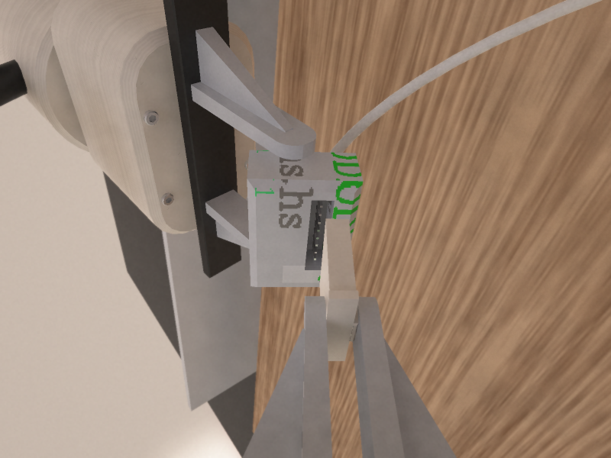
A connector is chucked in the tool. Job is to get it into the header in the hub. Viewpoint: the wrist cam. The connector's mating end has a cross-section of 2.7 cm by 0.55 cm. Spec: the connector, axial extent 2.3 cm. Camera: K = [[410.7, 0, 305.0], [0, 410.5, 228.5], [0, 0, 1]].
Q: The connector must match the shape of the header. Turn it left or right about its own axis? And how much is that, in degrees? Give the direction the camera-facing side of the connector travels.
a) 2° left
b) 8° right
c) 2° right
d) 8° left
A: c
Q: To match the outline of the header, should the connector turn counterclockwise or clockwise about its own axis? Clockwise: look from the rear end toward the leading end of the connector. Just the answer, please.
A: clockwise
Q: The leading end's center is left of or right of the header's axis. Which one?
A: right
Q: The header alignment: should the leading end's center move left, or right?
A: left
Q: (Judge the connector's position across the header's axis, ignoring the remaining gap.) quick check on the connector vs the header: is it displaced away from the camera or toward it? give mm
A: toward the camera, 4.1 mm
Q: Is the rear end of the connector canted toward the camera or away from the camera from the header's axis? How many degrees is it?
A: away, 5°
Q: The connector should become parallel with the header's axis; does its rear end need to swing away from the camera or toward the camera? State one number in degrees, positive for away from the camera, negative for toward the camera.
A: -5
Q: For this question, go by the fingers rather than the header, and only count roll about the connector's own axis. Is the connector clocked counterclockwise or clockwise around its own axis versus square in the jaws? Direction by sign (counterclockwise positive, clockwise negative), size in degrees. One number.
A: 0
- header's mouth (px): x=318, y=238
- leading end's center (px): x=332, y=253
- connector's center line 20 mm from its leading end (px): x=337, y=321
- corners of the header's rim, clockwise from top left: x=311, y=200, x=334, y=200, x=324, y=270, x=304, y=270
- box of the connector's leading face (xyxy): [319, 217, 348, 283]
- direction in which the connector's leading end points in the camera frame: [0.00, -0.74, 0.67]
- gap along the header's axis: 10.7 mm
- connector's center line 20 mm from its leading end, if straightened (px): x=342, y=317
